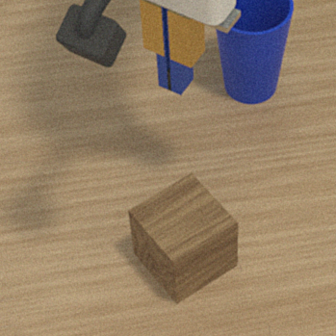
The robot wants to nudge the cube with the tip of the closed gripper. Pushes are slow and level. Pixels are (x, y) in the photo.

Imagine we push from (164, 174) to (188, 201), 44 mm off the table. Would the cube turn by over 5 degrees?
Yes.
